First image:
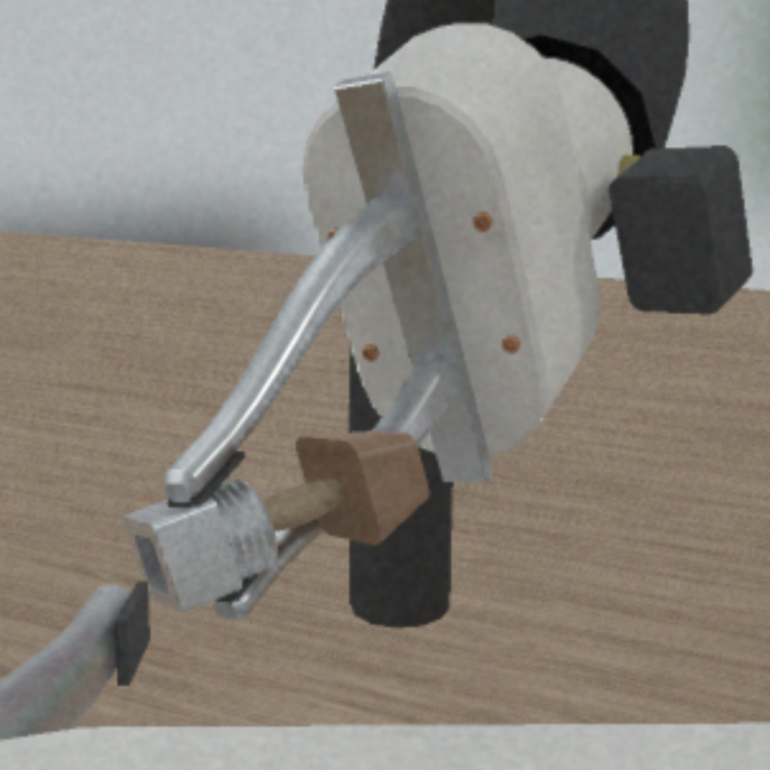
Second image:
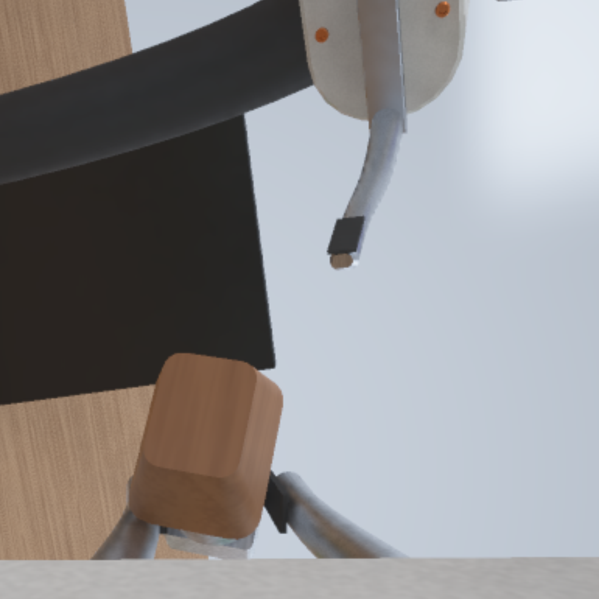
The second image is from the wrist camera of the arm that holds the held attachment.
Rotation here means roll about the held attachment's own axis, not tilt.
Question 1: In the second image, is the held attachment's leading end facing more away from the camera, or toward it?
Away
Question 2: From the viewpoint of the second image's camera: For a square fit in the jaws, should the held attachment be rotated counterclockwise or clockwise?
Counterclockwise
